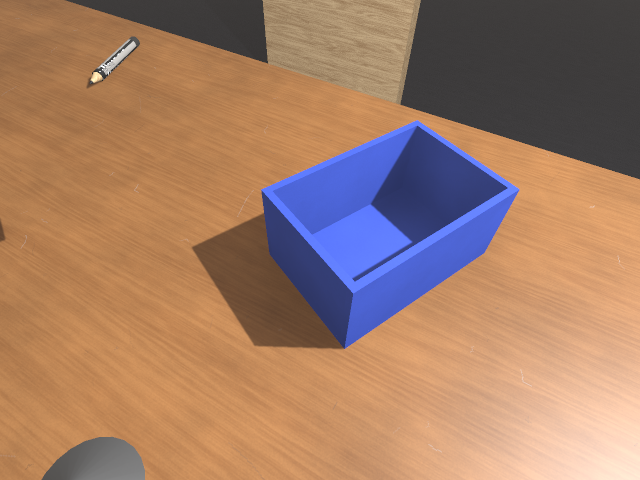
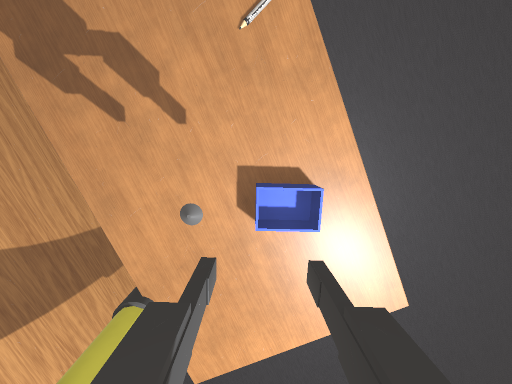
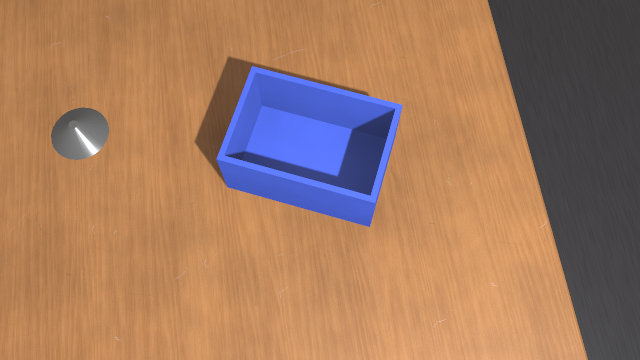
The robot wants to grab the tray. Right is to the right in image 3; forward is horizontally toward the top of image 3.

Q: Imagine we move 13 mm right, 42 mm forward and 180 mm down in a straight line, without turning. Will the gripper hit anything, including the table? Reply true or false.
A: true
